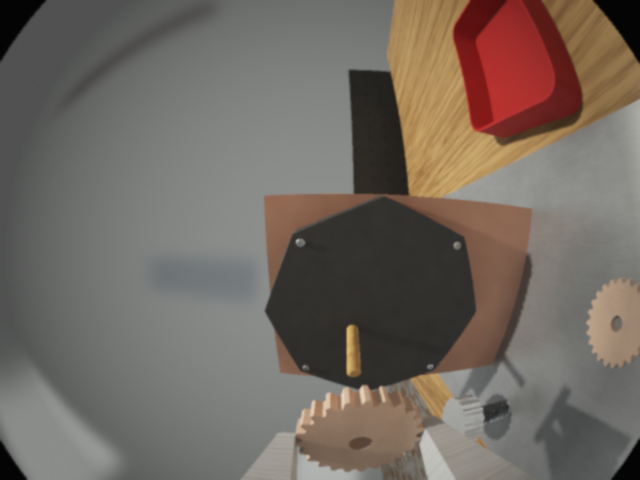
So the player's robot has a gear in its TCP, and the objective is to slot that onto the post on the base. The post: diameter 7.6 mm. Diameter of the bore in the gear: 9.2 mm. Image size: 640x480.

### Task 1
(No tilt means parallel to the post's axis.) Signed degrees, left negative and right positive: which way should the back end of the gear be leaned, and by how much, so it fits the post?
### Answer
-4°
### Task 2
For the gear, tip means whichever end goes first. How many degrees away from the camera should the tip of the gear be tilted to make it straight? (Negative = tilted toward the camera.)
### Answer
-8°
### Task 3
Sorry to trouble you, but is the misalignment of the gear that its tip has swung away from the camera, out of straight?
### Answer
Yes
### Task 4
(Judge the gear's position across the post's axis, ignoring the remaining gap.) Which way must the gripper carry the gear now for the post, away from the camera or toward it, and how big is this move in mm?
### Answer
Away from the camera, 3.1 mm.
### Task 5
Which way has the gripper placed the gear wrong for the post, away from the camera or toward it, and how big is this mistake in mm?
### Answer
Toward the camera, 3.1 mm.
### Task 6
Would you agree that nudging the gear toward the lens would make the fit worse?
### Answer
Yes
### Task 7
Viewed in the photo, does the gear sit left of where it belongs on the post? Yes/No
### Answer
No
